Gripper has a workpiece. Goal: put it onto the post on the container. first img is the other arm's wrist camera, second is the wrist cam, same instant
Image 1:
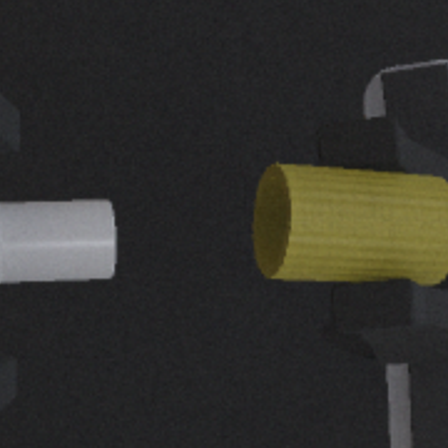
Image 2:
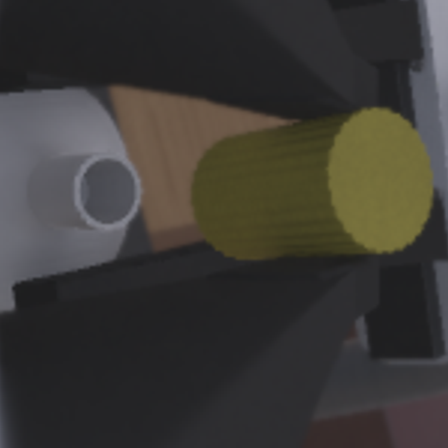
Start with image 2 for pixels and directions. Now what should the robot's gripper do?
Swing the workpiece's back end 4° toward the bottom of the picture, pivoting on its leading end. Move the workpiece 0.9 mm toward the top of the picture and 8.6 mm nearer to the camera. Then guide it straight on.
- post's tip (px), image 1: [109, 239]
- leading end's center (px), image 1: [270, 221]
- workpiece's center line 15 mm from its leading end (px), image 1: [356, 225]
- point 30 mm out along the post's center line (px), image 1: [284, 234]
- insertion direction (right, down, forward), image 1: [-0.99, 0.03, -0.10]
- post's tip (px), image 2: [108, 191]
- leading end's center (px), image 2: [242, 197]
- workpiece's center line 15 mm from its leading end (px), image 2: [308, 189]
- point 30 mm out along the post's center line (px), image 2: [215, 190]
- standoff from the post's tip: 24.6 mm
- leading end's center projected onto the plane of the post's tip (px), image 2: [153, 196]
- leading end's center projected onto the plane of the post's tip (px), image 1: [118, 225]
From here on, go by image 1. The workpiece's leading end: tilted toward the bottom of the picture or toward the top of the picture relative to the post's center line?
up
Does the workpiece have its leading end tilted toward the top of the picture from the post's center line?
yes
